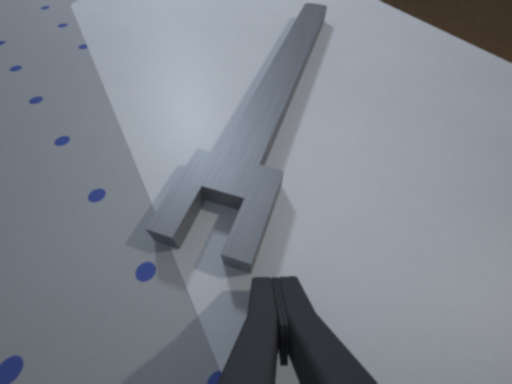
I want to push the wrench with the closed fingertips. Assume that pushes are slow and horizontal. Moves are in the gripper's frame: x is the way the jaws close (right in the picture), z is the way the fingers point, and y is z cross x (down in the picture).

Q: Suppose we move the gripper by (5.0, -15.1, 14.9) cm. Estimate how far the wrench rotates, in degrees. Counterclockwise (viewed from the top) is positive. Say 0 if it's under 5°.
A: 0
